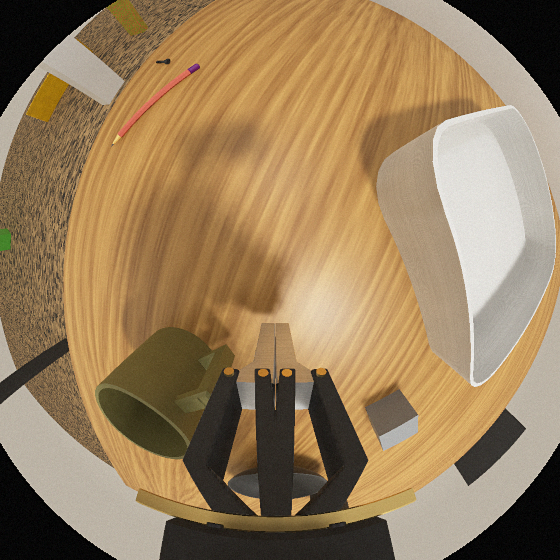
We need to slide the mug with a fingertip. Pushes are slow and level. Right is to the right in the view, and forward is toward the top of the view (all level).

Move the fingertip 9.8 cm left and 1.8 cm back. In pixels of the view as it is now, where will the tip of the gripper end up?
[150, 350]

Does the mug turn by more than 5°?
Yes.

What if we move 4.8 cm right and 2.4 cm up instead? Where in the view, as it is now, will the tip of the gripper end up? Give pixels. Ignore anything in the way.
[358, 353]
